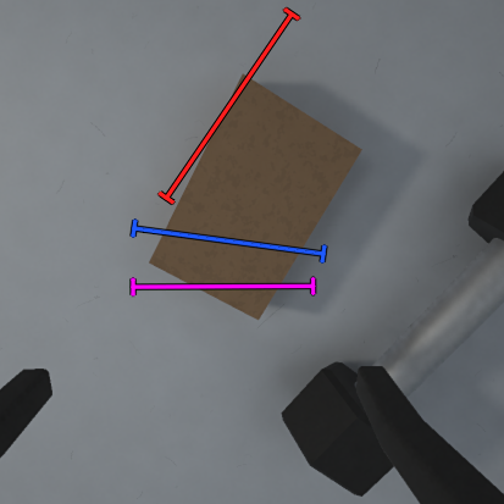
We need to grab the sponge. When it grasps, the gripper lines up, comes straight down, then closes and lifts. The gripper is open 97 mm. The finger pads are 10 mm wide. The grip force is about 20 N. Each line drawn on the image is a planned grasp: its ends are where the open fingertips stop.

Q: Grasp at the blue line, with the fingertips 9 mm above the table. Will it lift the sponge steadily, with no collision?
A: Yes
